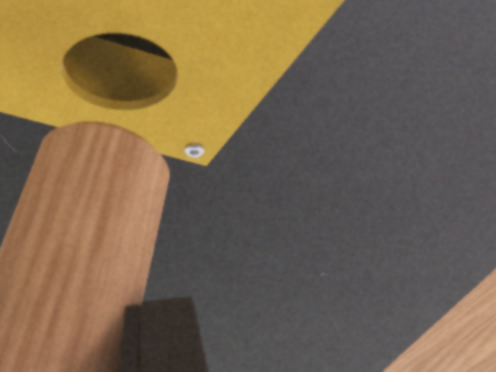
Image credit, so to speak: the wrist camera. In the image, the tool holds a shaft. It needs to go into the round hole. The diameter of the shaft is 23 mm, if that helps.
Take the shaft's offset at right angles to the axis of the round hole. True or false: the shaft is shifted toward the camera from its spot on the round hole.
True
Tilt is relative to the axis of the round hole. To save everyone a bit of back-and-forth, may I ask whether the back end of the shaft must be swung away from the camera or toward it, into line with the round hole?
Toward
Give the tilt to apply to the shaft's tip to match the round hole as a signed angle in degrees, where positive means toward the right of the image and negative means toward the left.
-9°
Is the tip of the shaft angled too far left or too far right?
Too far right
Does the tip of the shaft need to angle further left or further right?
Further left
